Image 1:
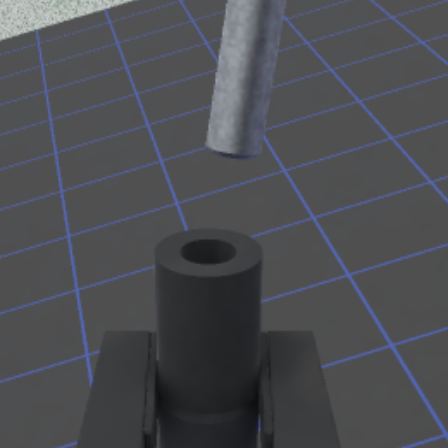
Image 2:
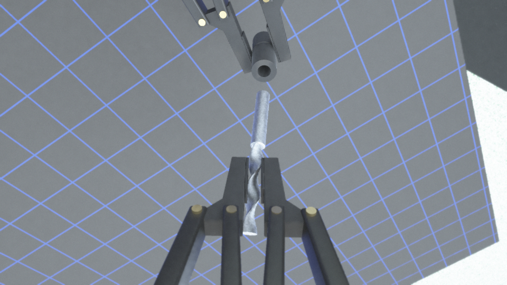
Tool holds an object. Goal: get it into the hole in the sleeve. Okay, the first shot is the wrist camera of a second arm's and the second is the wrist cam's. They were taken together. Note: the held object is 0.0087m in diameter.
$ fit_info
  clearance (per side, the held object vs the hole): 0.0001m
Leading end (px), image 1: (232, 154)
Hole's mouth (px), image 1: (208, 251)
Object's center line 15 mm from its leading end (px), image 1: (247, 56)
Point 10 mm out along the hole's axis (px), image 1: (208, 191)
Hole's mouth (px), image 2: (264, 71)
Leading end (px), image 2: (263, 94)
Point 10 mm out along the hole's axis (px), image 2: (264, 79)
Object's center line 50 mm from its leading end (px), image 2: (256, 158)
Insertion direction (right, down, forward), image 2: [0.02, -0.67, 0.74]
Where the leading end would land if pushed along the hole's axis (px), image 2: (263, 83)
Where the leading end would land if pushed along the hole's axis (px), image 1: (231, 227)
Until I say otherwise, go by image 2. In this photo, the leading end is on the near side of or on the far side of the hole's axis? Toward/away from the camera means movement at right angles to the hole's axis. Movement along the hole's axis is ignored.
Far side
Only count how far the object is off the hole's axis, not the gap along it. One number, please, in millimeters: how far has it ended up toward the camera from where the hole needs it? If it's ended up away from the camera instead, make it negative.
-9.6 mm
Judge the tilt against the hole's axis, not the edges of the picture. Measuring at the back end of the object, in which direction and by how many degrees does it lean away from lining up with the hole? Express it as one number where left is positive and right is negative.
+5°
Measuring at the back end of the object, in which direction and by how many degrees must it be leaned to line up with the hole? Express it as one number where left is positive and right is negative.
-5°
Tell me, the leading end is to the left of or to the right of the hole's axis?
Left
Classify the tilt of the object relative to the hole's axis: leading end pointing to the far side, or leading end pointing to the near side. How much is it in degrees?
Near side, 12 degrees
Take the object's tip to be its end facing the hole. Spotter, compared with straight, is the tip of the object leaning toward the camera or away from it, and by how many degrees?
Toward the camera, 12°
